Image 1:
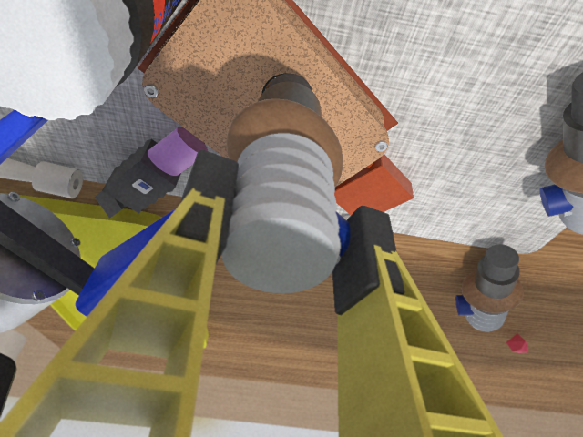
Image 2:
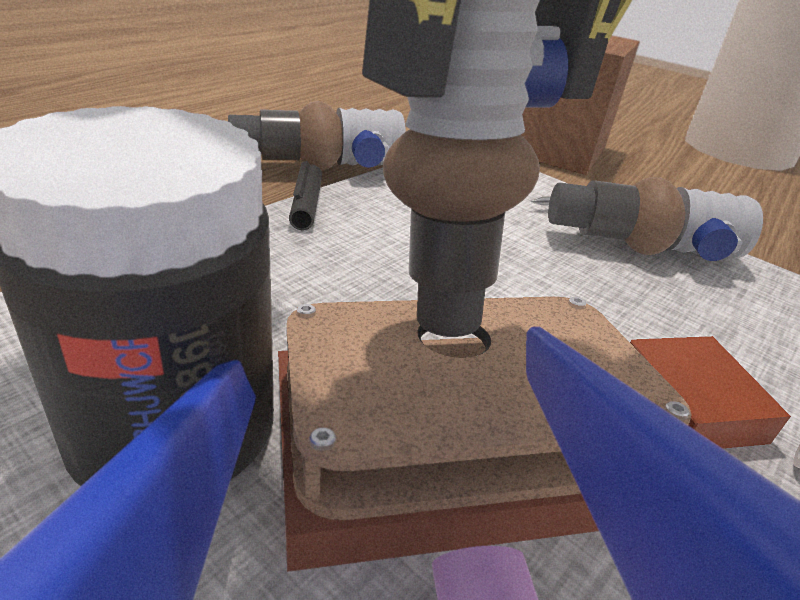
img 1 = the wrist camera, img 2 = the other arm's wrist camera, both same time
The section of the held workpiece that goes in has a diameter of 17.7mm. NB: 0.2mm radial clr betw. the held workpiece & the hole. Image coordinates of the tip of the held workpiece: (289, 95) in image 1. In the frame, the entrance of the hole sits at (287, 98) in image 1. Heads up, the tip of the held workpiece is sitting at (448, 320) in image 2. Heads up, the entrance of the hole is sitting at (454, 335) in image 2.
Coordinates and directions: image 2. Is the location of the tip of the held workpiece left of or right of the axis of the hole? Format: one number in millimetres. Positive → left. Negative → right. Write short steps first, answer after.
Tip at (448, 320), hole at (454, 335)
Gap along the axis ≈ 3.2 mm
Pushed straight in, it lands at (447, 330)
Its miss has a component of 7.7 px left
Scale that way ≈ 3.7 px/mm
Offset = 7.7 / 3.7 = 2.1 mm
=> 2.1

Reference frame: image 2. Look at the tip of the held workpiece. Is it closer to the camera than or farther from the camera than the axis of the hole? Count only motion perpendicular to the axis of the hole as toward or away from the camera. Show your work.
Image 2: tip at (448, 320), hole at (454, 335)
Image 1: tip at (289, 95), hole at (287, 98)
Let g be the gap along the axis, d the offset away from image 2's camera, and s the offset to the right in image 2
s ≈ -2.1 mm
In image 2 it looks 3.8 mm out along the axis: 0.84 g + 0.54 d = 3.8
In image 1 it looks 1.0 mm across the axis (right is positive): 0.9 d + 0.44 s = 1.0
Solving: g = 3.1 mm, d = 2.1 mm
=> farther

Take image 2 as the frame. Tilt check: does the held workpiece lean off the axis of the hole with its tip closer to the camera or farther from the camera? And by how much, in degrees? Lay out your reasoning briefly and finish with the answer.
Tip at (448, 320)
50 mm back along its center line: (464, 131)
If it were straight, that would be at (478, 134)
The difference has a component of 1.0 px farther from the camera
At about 1.01 px/mm, that's 1.0 / 1.01 = 1.0 mm
Its back end leans asin(1.0 / 50) = 1° that way, so its tip points closer to the camera
=> 1° closer
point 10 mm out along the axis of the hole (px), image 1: (286, 111)
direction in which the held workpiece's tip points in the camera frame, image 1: [0.03, -0.68, 0.73]
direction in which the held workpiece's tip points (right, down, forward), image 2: [-0.03, 0.88, 0.47]
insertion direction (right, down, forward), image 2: [-0.09, 0.86, 0.49]
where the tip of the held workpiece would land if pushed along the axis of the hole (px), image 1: (289, 91)

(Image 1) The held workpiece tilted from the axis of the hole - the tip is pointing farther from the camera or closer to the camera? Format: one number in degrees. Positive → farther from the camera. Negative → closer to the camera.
4
